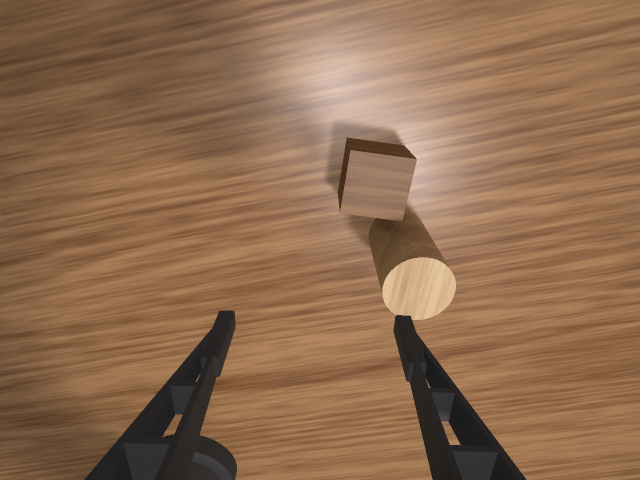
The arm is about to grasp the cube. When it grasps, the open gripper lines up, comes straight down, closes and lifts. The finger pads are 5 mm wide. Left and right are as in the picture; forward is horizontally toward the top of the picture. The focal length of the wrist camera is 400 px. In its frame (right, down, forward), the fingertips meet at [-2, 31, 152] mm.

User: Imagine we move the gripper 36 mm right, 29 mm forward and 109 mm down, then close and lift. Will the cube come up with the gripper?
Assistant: Yes
